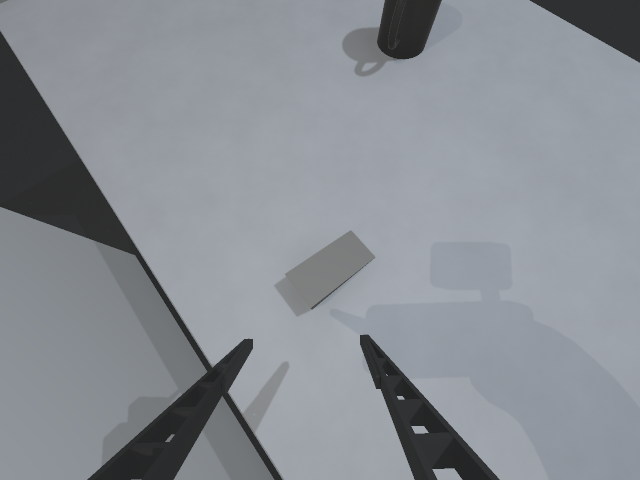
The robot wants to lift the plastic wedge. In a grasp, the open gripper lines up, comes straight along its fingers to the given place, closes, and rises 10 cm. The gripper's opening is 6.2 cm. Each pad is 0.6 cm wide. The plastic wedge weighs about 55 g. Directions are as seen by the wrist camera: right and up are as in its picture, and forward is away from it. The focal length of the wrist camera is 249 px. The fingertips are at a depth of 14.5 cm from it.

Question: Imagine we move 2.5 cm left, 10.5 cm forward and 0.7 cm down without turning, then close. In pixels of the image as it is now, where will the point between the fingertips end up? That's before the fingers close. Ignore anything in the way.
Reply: (287, 305)

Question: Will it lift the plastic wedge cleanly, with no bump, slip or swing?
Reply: No.

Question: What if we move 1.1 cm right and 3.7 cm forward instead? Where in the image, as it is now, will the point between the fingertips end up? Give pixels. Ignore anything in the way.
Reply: (324, 320)

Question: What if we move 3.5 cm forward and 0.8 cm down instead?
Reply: (309, 333)

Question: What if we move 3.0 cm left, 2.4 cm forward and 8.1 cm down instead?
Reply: (264, 446)

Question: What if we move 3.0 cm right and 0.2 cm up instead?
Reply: (357, 337)
